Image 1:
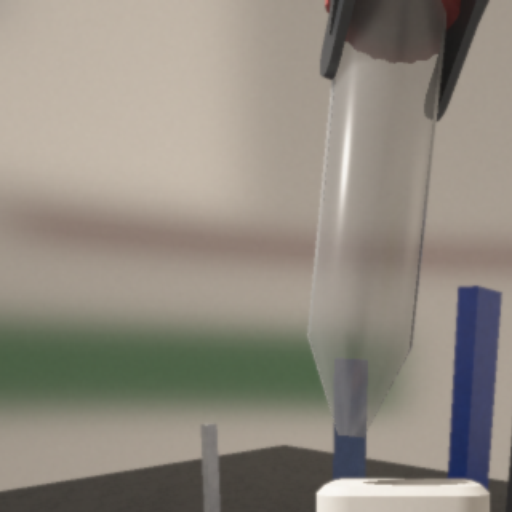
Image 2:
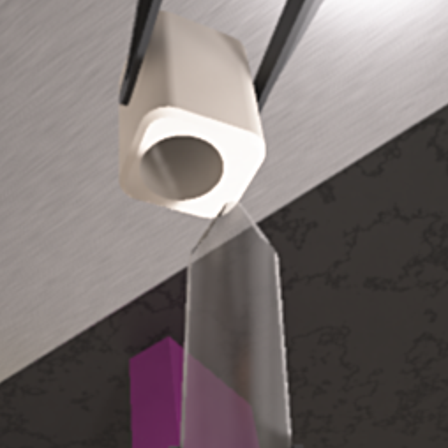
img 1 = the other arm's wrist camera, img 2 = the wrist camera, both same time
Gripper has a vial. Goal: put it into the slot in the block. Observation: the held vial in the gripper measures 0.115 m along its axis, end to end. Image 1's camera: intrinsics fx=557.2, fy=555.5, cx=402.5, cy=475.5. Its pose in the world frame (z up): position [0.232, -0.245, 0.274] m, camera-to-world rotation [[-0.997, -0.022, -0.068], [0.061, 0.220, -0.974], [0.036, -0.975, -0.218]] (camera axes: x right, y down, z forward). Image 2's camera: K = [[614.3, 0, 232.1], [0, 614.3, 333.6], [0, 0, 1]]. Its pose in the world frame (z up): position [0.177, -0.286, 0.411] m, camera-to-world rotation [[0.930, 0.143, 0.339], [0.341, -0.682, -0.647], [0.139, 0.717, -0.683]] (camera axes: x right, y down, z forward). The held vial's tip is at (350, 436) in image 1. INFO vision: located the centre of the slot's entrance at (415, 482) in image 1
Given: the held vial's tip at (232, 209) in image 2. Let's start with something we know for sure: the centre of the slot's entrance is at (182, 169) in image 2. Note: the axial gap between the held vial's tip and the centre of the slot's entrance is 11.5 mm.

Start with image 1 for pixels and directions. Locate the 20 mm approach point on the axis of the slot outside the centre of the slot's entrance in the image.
(415, 401)
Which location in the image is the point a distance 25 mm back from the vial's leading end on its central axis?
(361, 334)
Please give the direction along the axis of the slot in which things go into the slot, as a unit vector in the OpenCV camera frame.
[0.00, 1.00, 0.04]
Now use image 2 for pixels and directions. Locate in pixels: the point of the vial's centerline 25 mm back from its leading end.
(233, 268)
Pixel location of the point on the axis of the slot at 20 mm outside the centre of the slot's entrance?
(186, 216)
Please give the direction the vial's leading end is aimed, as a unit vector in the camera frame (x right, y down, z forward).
[-0.01, -0.80, 0.60]
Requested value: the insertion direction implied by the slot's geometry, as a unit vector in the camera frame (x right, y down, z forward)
[-0.10, -0.83, 0.55]
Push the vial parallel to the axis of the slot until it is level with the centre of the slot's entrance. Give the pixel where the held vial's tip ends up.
(228, 183)
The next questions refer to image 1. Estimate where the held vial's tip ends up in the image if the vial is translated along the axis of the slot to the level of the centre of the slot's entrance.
(351, 482)
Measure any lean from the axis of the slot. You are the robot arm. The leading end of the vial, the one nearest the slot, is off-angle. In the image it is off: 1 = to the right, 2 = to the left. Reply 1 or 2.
2
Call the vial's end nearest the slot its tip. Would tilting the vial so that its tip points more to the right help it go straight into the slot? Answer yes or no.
yes
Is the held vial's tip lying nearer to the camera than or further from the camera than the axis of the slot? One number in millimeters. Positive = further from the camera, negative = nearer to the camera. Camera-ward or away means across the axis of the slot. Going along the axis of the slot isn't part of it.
1
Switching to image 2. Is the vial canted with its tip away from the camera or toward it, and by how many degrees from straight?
Tip away from the camera, 3.5°
